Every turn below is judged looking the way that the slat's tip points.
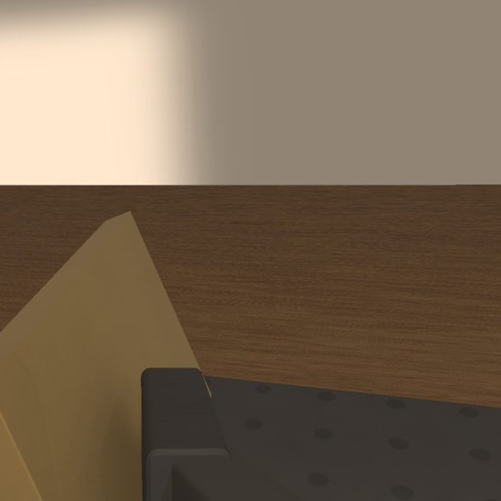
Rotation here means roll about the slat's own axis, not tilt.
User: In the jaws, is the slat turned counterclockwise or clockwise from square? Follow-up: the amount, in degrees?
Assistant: 24 deg counterclockwise

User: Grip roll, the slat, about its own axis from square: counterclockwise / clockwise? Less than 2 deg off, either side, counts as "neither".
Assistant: counterclockwise

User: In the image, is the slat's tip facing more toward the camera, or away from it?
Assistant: away
